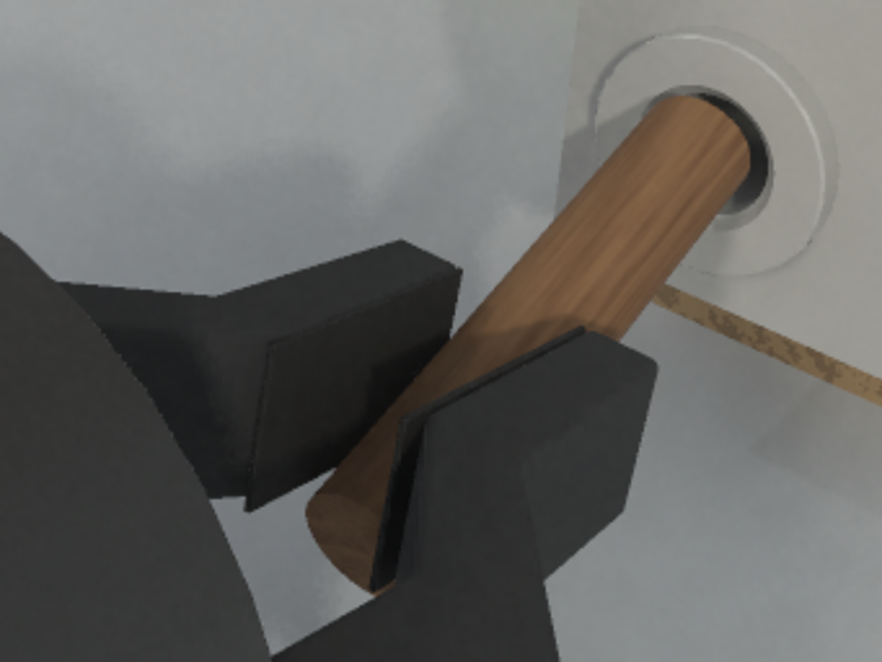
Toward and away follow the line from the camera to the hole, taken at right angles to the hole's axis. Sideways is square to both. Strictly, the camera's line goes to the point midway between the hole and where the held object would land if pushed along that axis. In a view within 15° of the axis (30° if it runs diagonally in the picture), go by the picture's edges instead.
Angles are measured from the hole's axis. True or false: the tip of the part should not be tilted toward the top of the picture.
True
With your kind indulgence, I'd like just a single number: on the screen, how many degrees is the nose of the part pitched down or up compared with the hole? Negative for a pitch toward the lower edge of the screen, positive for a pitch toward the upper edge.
+12°
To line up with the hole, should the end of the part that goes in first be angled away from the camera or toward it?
away
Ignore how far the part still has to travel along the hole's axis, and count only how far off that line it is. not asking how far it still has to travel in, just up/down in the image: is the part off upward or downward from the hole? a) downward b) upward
b
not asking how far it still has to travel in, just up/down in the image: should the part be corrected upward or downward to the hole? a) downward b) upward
a
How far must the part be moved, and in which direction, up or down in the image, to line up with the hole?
2 mm down
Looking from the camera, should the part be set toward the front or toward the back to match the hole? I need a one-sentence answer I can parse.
It should be set toward the back.
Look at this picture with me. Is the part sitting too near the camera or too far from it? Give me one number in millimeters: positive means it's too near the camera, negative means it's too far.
+3 mm
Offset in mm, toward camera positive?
3 mm
